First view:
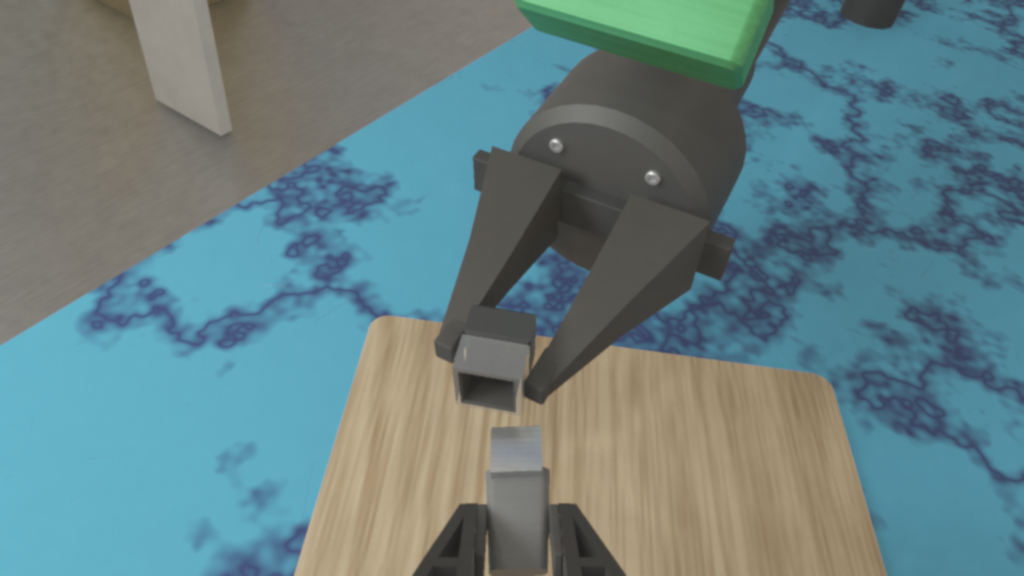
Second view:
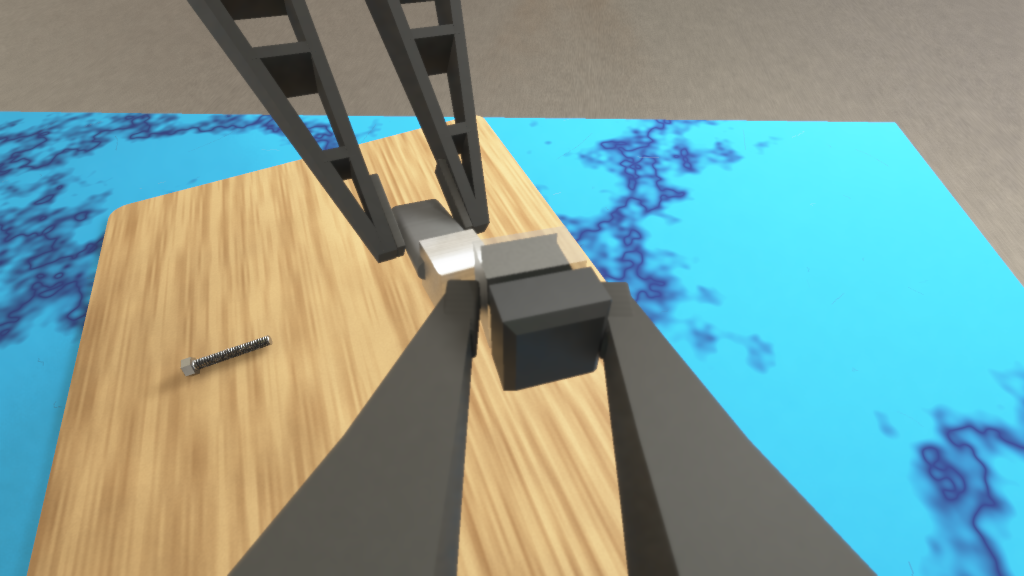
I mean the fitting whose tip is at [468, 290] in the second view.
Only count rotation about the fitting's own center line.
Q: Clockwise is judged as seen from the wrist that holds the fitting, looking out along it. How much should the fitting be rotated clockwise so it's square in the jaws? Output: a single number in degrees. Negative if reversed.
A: +4.2
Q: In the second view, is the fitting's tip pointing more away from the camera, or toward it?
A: Toward
